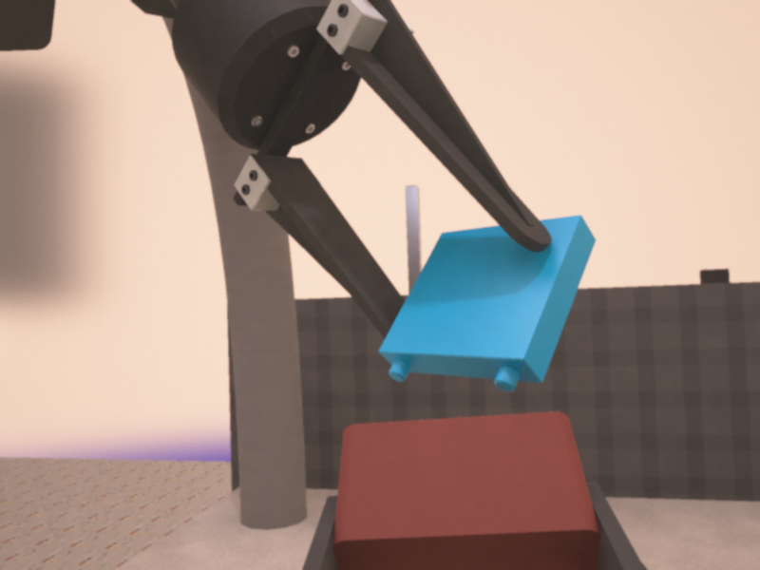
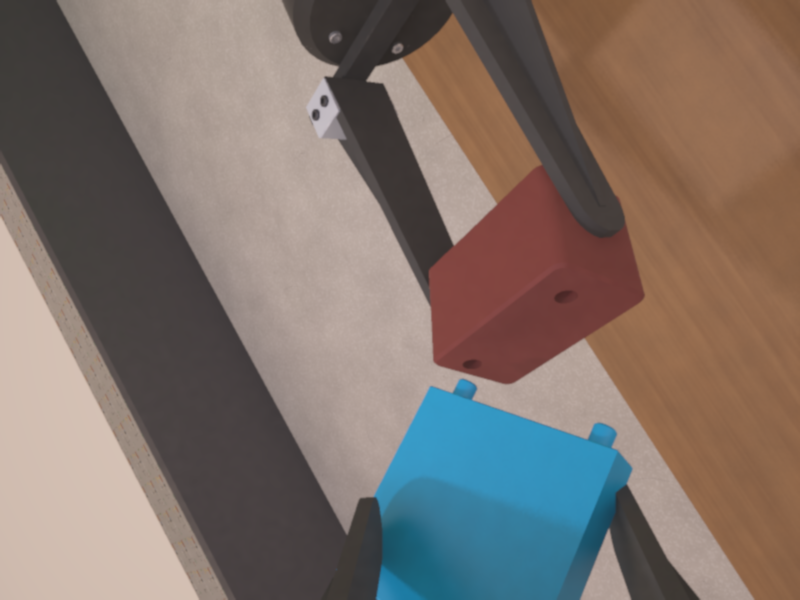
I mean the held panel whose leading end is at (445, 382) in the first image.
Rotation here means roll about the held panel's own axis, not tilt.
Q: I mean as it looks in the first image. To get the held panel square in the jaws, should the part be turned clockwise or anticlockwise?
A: anticlockwise
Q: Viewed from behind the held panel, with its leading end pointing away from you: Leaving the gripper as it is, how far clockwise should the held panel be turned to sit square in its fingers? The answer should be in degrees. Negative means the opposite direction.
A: 28
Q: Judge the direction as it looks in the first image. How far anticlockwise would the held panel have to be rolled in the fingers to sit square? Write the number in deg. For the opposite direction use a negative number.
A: 28
